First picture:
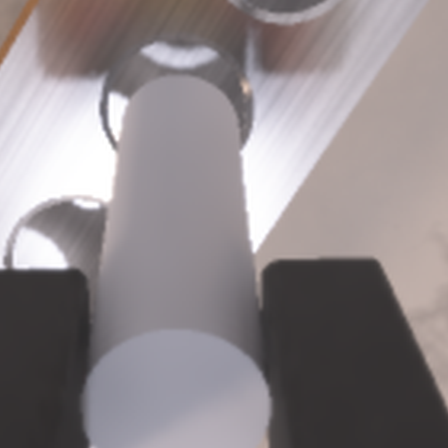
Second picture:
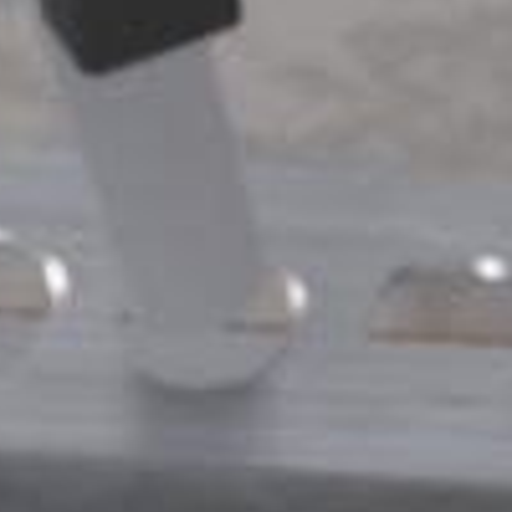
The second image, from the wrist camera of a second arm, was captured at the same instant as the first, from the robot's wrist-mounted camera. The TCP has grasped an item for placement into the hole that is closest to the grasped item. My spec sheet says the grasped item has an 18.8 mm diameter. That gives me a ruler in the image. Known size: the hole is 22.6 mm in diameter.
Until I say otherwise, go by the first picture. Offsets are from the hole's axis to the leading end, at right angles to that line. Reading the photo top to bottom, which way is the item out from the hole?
Toward the bottom
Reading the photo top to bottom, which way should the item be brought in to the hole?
Toward the top
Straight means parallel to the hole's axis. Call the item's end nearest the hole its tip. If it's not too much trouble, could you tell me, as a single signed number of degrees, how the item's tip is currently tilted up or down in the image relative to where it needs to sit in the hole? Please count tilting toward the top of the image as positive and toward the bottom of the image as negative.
+7°
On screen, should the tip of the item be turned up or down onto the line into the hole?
down
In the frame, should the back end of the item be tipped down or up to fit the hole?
up
